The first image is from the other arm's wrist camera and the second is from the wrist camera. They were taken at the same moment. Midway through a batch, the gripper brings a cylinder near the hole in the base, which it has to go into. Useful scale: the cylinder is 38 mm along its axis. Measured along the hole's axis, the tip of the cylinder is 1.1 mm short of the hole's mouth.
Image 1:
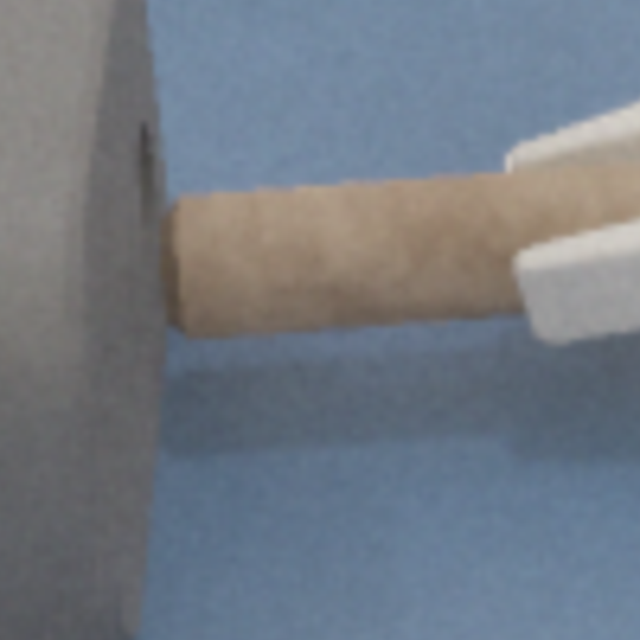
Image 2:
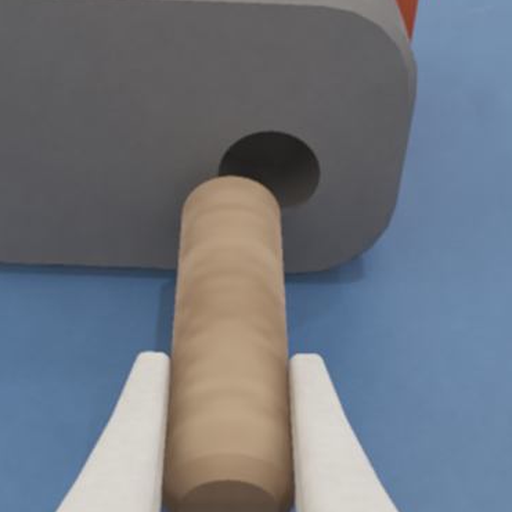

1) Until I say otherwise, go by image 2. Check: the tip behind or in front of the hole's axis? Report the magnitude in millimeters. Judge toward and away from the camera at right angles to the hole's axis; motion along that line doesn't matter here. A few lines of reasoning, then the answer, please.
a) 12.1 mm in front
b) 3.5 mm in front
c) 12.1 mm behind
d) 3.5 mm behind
Image 2: tip at [231, 209], hole at [268, 175]
Image 1: tip at [166, 269], hole at [147, 196]
Let g be the gap along the axis, d the offset away from image 2's camera, and s the offset to the right in image 2
s ≈ -4.0 mm
In image 2 it looks 3.4 mm out along the axis: 0.55 g + 0.83 d + 0.03 s = 3.4
In image 1 it looks 1.0 mm out along the axis: 0.99 g + 0.06 d + 0.09 s = 1.0
Solving: g = 1.2 mm, d = 3.5 mm
So: d
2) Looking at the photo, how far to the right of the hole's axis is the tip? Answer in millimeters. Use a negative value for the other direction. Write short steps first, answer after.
Tip at [231, 209], hole at [268, 175]
Gap along the axis ≈ 1.1 mm
Pushed straight in, it lands at [231, 203]
Its miss has a component of 38.1 px to the left
Scale that way ≈ 9.61 px/mm
Offset = 38.1 / 9.61 = 4.0 mm
So: -4.0
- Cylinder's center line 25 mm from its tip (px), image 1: [521, 243]
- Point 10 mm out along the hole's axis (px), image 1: [289, 186]
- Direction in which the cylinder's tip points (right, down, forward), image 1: [-1.00, 0.07, -0.05]
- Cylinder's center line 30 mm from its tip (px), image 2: [228, 427]
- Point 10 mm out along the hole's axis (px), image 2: [271, 233]
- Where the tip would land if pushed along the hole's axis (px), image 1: [150, 270]
